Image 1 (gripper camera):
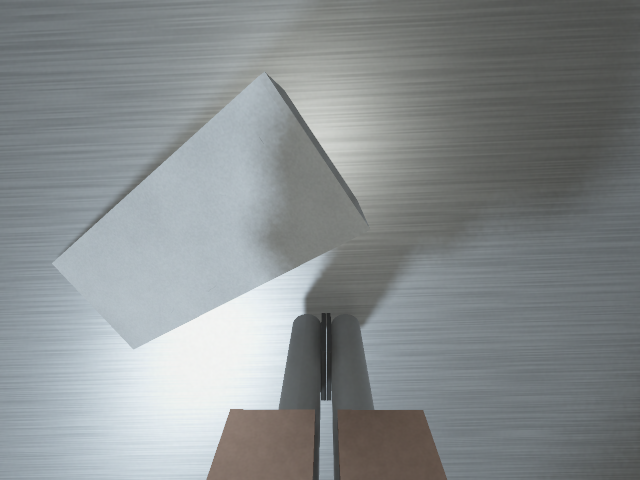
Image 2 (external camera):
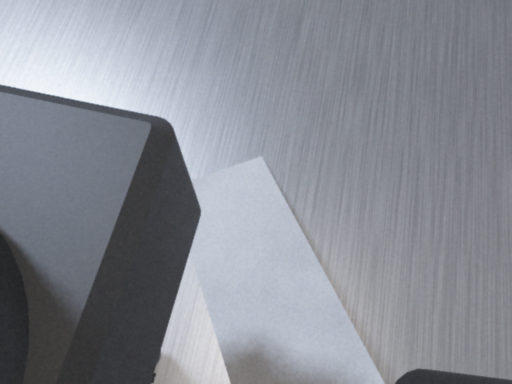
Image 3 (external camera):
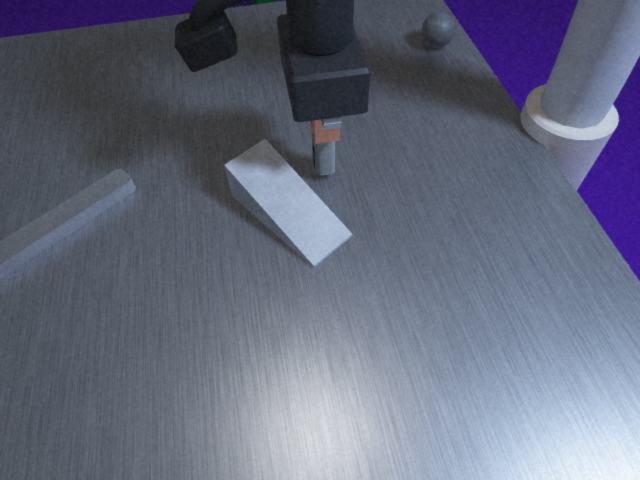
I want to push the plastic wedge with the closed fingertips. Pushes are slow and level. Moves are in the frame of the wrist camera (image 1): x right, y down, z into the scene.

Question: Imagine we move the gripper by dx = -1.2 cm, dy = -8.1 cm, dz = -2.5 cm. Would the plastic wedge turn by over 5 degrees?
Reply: Yes.

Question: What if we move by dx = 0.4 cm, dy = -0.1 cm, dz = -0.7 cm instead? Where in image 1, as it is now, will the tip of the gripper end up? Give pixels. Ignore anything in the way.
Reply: (336, 335)
